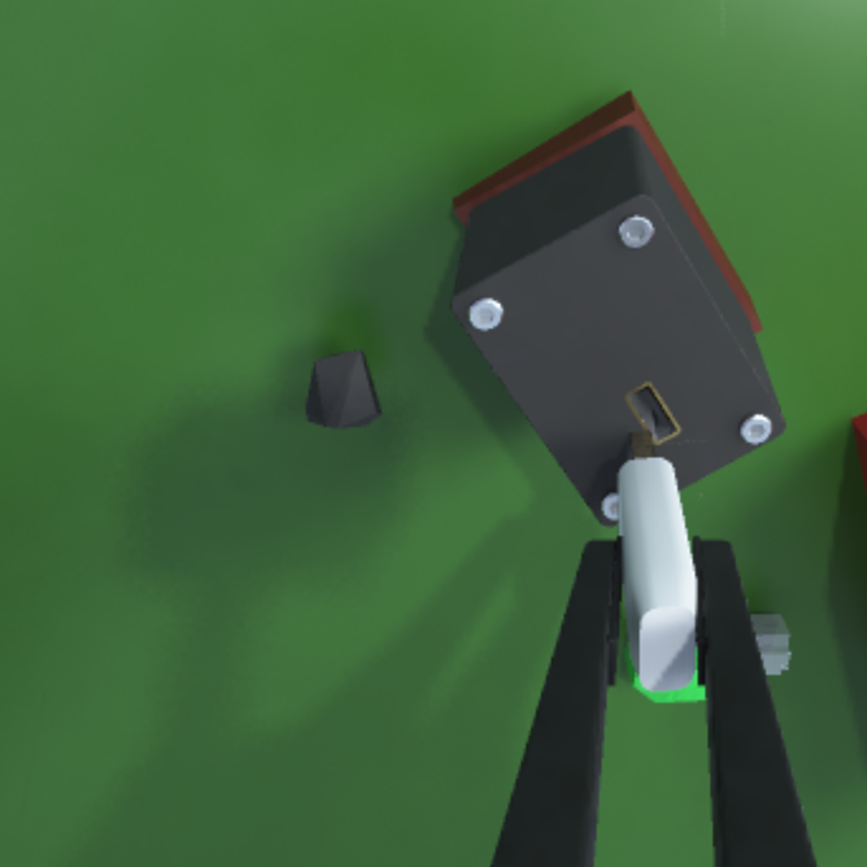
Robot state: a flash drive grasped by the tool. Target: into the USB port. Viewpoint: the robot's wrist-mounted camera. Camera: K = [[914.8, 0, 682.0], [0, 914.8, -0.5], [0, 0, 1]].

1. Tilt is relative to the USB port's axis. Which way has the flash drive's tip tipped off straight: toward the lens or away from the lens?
Away from the lens, by 7°.
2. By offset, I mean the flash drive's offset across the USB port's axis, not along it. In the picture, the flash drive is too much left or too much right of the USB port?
Too much left
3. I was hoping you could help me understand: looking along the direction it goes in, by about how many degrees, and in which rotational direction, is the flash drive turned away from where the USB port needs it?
29° clockwise
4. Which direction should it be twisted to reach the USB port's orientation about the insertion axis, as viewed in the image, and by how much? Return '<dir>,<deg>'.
counterclockwise,29
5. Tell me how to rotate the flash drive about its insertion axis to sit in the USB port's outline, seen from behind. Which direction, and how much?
Counterclockwise, 29 degrees
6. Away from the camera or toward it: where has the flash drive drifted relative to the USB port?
Away from it
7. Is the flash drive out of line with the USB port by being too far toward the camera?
No
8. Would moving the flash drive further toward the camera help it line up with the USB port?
Yes
